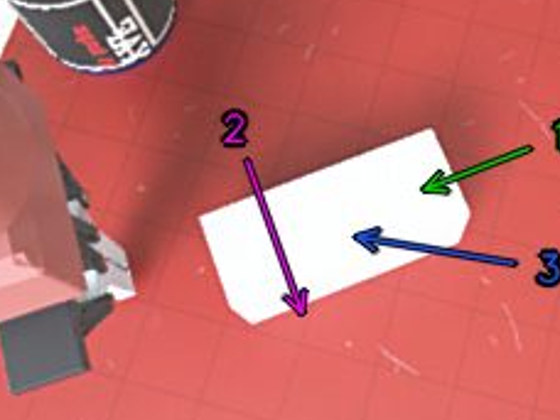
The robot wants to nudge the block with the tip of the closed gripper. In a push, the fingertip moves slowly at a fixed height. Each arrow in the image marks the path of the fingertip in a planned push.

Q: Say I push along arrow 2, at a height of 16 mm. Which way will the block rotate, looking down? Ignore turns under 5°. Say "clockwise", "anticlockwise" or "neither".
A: anticlockwise
